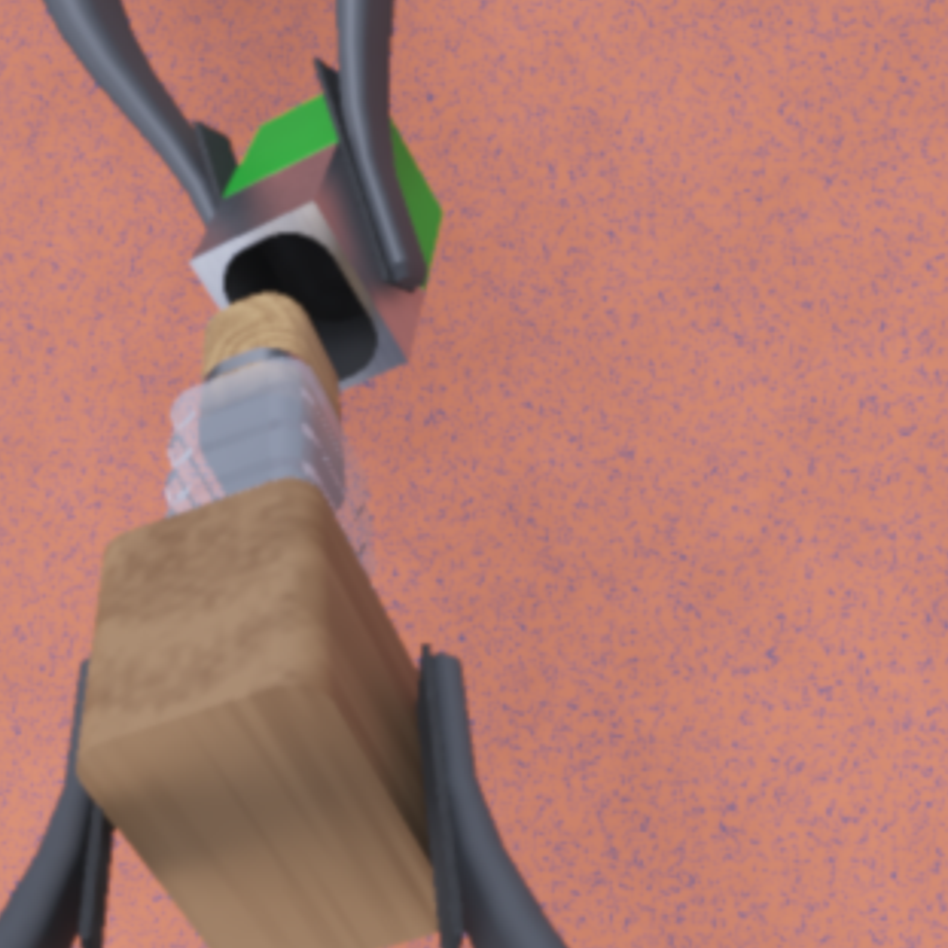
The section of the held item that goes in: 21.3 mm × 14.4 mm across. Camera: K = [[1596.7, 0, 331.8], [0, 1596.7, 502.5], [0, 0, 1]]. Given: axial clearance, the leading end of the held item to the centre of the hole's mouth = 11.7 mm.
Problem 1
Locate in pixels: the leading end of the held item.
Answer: x=272, y=360
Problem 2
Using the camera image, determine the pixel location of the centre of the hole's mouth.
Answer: x=300, y=312
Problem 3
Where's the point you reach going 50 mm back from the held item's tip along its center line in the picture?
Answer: x=273, y=610
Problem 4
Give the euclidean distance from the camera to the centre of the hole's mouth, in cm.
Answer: 22.5 cm
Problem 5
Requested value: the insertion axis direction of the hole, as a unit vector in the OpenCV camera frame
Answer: [0.15, -0.56, 0.82]
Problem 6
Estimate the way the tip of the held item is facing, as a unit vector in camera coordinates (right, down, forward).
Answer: [-0.03, -0.62, 0.78]
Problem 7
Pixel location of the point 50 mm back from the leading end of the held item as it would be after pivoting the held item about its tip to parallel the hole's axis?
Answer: x=189, y=581
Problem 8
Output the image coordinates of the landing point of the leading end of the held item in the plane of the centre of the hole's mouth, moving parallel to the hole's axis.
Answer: x=287, y=320
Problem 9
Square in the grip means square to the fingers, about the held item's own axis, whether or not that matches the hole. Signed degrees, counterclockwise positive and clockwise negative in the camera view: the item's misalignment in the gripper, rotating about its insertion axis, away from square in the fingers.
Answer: 24°
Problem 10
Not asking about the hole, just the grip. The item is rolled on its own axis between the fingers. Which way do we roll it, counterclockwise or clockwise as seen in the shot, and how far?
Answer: Clockwise, 24°
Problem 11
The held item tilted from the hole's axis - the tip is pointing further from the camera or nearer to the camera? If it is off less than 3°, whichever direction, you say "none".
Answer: none
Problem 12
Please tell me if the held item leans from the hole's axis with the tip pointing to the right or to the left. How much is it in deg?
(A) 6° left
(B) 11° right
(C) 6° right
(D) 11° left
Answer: D
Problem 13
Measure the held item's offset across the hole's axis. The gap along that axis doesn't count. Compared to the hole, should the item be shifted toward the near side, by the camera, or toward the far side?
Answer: Toward the near side, 1.9 mm.
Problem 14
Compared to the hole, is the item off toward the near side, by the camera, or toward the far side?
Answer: Toward the far side, 1.9 mm.
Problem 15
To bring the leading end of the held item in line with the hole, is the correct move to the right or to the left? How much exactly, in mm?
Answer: right, 1.3 mm
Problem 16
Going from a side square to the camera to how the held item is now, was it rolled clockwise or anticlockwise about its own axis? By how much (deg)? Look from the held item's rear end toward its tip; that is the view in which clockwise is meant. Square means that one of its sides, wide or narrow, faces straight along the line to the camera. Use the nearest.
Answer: anticlockwise, 23°
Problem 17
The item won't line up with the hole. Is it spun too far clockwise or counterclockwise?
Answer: It's spun 8° too far clockwise.
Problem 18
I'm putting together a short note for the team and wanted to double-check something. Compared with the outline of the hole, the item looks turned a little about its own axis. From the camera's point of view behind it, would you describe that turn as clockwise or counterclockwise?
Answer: Clockwise
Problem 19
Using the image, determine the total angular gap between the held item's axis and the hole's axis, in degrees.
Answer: 11°
